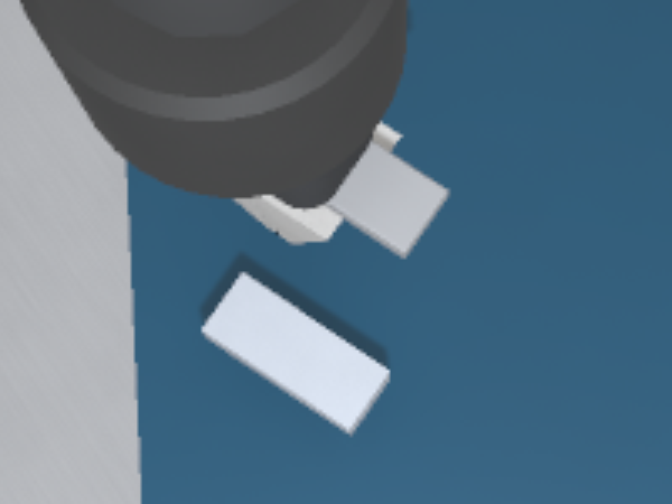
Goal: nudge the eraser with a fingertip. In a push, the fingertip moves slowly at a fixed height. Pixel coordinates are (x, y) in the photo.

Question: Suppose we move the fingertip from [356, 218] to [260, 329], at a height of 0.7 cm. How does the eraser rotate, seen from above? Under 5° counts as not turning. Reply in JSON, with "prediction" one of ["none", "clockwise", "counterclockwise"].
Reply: {"prediction": "counterclockwise"}
